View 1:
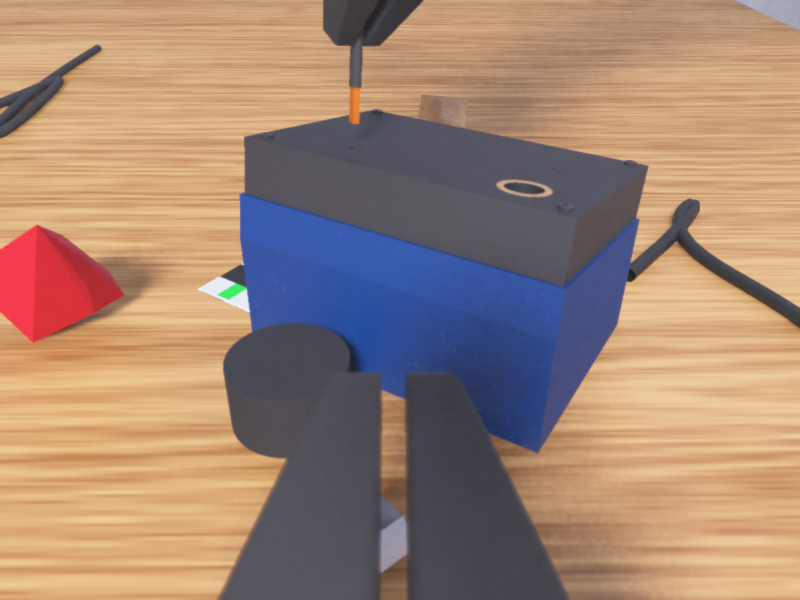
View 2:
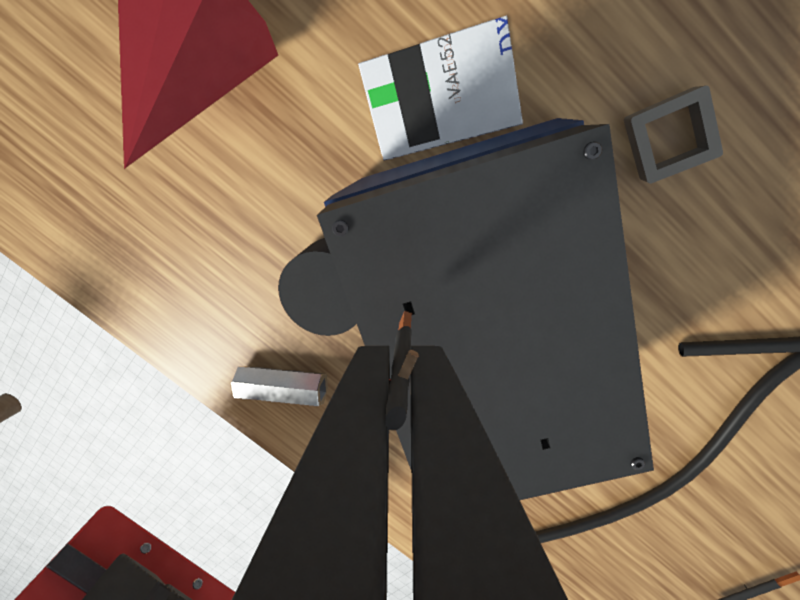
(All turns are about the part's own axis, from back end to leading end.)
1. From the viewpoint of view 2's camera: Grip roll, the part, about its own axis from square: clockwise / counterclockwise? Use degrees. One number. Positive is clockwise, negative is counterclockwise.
21

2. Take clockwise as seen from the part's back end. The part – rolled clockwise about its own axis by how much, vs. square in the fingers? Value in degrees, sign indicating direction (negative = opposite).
21
